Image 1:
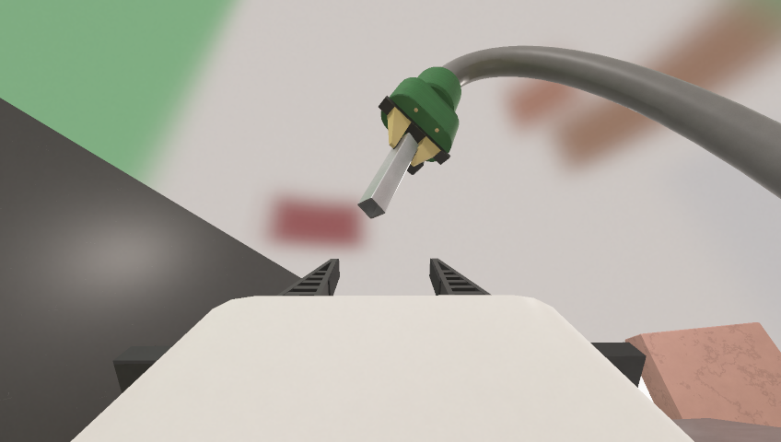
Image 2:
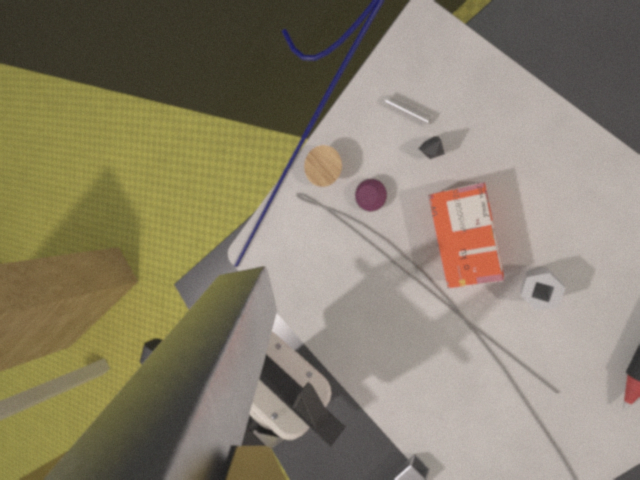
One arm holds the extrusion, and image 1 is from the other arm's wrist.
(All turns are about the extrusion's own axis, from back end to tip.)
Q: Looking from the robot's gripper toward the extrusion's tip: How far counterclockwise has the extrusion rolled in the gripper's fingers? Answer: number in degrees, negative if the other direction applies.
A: +11.9
